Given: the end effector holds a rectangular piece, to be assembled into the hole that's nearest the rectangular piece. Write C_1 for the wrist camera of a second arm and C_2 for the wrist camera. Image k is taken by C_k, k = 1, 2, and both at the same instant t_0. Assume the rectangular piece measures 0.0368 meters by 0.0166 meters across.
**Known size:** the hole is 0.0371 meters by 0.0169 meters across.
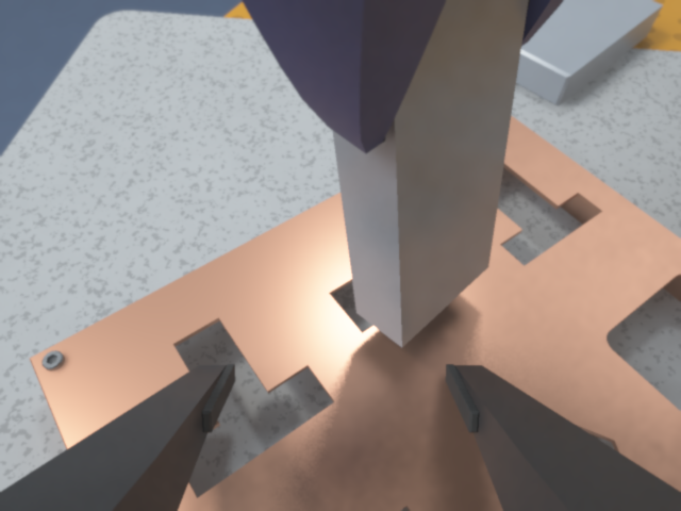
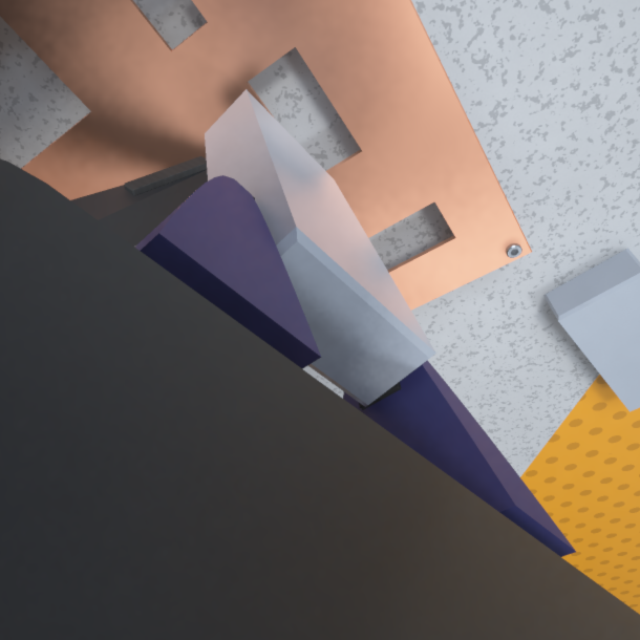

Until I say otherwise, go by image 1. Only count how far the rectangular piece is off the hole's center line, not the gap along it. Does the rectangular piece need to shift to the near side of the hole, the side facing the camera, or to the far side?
far

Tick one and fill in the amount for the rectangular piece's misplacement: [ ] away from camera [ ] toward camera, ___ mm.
Toward camera, 8.4 mm

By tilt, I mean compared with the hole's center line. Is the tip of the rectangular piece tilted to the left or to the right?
The tip is tilted to the right.

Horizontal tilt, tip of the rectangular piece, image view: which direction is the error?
Right

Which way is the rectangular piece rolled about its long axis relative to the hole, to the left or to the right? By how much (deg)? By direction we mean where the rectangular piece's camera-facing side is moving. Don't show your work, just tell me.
right, 8 degrees

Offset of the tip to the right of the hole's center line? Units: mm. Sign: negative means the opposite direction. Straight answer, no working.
9.4

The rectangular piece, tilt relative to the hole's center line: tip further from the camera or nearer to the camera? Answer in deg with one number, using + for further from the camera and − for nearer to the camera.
-6

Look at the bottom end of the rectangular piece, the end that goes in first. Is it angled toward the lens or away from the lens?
toward

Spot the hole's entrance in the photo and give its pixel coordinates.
(393, 282)

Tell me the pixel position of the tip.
(424, 292)

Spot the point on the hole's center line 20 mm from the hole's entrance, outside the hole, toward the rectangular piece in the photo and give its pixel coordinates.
(399, 243)

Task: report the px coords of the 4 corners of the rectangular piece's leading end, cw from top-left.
(363, 315), (443, 247), (482, 270), (401, 344)

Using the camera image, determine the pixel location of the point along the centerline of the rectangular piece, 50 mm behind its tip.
(426, 142)

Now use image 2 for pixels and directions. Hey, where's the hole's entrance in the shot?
(307, 118)

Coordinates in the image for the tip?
(271, 156)

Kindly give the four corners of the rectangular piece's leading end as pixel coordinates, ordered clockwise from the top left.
(245, 94), (327, 178), (294, 209), (210, 132)

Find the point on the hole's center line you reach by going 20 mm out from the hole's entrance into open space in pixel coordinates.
(309, 147)

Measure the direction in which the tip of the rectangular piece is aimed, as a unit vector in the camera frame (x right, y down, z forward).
[-0.18, -0.56, 0.81]

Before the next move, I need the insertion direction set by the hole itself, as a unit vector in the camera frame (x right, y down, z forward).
[-0.03, -0.65, 0.76]

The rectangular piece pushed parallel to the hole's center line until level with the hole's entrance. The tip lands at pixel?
(272, 140)

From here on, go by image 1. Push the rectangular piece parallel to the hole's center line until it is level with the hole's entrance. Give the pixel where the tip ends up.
(418, 311)
